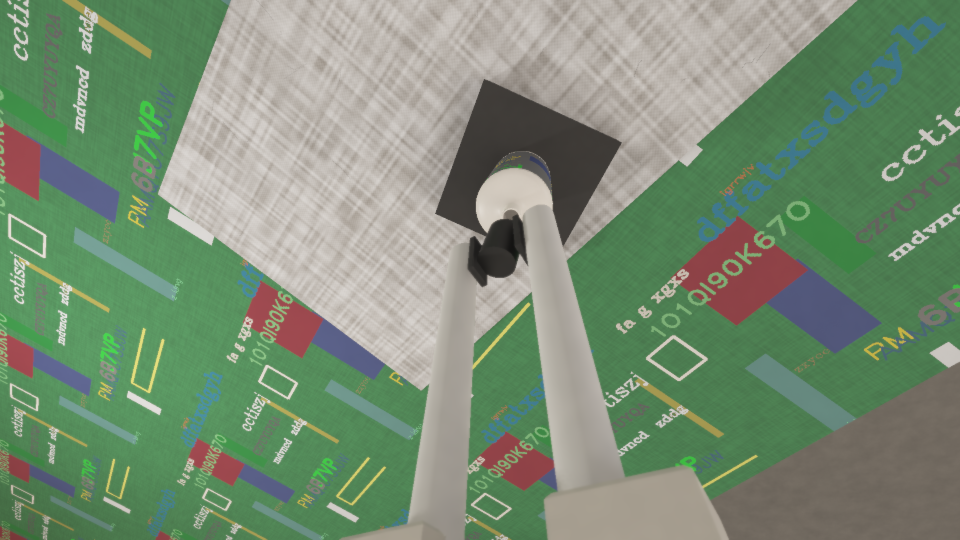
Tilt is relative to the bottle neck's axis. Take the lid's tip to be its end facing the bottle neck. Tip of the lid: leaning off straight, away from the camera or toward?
Toward
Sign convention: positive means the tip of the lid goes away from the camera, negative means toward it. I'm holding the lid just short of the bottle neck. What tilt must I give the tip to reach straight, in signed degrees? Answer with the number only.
15
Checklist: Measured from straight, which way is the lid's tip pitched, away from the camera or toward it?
The tip is pitched 15° toward the camera.
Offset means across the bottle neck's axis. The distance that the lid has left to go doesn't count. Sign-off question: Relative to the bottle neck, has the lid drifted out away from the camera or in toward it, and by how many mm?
In toward the camera, 7.3 mm
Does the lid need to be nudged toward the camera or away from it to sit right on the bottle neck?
Away from it
